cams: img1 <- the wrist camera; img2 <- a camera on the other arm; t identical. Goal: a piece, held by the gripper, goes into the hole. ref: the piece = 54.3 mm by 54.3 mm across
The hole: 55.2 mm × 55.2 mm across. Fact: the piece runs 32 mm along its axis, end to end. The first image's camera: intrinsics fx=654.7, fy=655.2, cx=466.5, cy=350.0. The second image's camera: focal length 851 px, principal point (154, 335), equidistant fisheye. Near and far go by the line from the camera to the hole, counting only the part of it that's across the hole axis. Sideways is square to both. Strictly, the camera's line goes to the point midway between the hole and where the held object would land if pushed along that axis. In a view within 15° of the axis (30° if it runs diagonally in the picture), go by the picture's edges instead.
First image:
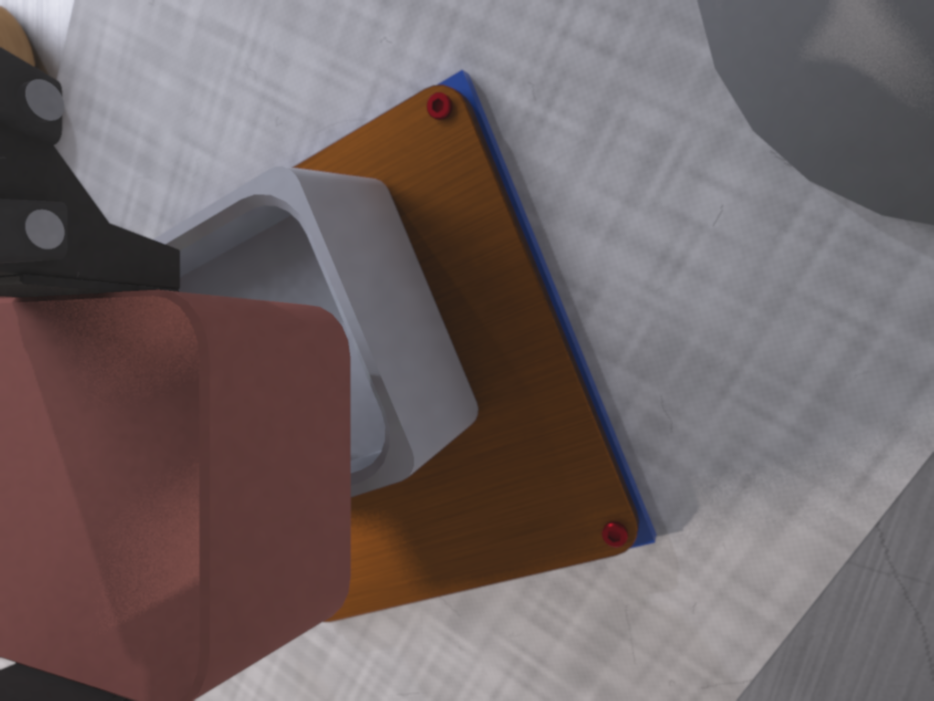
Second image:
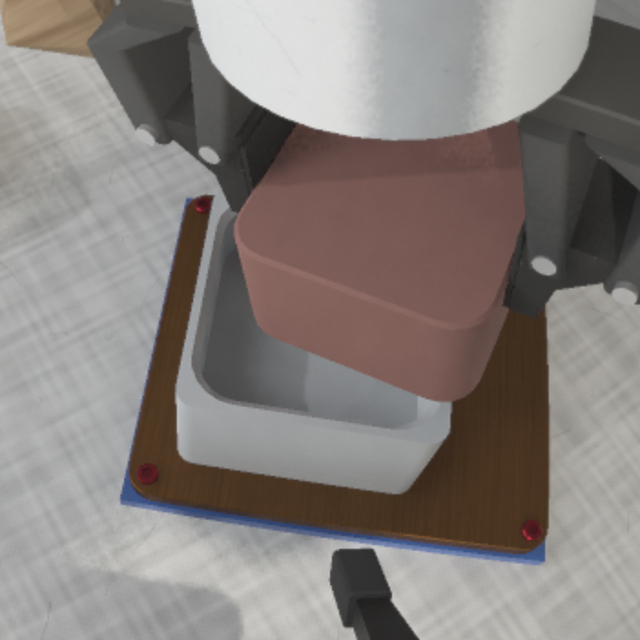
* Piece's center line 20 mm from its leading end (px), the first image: (135, 473)
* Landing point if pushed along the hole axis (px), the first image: (273, 434)
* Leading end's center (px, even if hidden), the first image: (230, 455)

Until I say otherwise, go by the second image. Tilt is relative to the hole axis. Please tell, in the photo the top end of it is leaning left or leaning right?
left
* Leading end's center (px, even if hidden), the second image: (397, 273)
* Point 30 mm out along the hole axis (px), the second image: (345, 232)
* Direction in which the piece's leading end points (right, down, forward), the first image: [0.42, 0.00, 0.91]
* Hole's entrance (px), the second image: (326, 305)
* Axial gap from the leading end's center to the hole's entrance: 12.9 mm
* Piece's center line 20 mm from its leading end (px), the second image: (398, 220)

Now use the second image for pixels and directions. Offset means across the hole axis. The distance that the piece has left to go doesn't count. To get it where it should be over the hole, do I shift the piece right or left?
left

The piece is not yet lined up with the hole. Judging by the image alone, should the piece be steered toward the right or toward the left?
Toward the left

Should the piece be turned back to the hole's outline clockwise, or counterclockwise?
counterclockwise

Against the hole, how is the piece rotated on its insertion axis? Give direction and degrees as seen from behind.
Clockwise 20°

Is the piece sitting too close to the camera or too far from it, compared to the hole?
Too far

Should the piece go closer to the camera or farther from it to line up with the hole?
Closer
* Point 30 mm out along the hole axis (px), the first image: (108, 412)
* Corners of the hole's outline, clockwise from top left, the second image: (229, 198), (439, 231), (432, 427), (193, 390)
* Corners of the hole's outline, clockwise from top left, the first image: (92, 298), (281, 187), (395, 459), (192, 528)
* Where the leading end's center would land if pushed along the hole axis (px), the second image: (386, 302)
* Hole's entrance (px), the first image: (232, 373)
